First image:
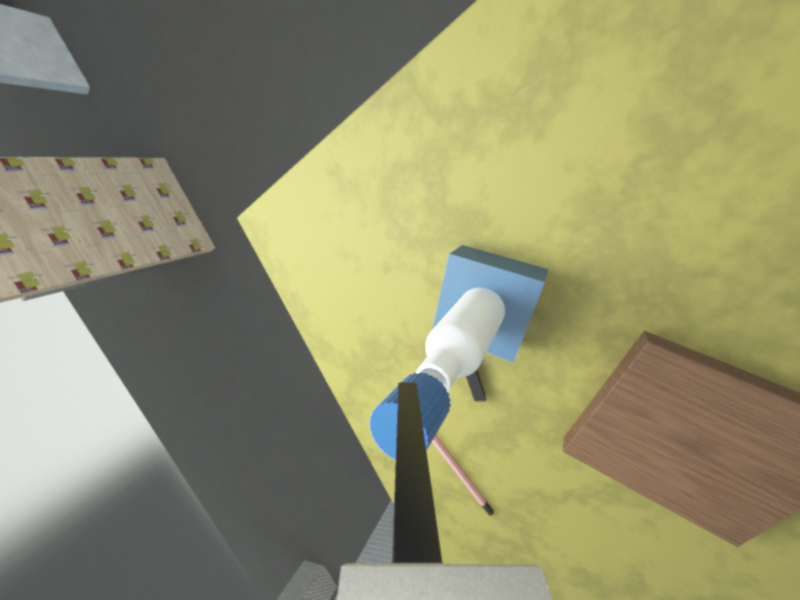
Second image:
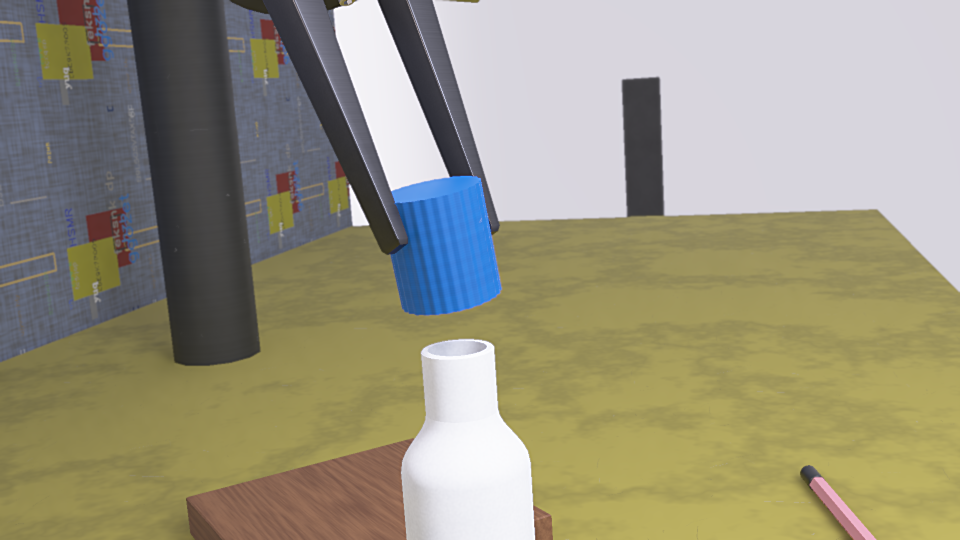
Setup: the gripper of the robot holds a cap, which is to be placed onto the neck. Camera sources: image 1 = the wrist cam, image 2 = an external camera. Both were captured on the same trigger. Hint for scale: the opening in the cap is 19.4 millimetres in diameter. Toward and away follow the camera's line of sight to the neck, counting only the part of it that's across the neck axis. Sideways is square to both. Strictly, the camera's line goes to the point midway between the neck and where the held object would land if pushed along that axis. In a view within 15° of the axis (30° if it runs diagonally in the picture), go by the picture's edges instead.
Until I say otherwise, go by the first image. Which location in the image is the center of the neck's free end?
(432, 380)

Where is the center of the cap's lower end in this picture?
(424, 397)

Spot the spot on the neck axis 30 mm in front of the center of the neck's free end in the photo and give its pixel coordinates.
(405, 420)

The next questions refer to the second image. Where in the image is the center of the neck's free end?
(457, 348)

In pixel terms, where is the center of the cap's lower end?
(451, 297)

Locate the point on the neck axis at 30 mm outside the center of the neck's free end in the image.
(448, 229)

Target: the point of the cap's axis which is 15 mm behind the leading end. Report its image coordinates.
(439, 240)

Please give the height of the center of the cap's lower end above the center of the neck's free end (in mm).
12.8

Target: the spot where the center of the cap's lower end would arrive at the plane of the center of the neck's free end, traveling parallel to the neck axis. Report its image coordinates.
(455, 347)

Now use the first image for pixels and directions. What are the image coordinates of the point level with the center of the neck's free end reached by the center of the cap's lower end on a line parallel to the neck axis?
(434, 382)

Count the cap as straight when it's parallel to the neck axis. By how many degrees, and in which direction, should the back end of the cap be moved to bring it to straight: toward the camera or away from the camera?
8.4°, away from the camera

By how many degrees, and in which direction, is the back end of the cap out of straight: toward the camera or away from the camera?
8.4°, toward the camera

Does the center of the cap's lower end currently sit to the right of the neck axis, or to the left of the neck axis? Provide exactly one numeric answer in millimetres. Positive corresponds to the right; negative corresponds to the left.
1.3

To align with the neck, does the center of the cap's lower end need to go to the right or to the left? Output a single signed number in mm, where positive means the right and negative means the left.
-1.3

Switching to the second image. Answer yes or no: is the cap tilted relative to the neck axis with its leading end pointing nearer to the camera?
No

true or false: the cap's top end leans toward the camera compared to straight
true

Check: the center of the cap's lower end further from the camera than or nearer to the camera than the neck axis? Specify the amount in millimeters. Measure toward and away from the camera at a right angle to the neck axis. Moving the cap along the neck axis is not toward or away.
1.2 mm further

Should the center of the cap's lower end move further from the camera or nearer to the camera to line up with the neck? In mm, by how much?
1.2 mm nearer
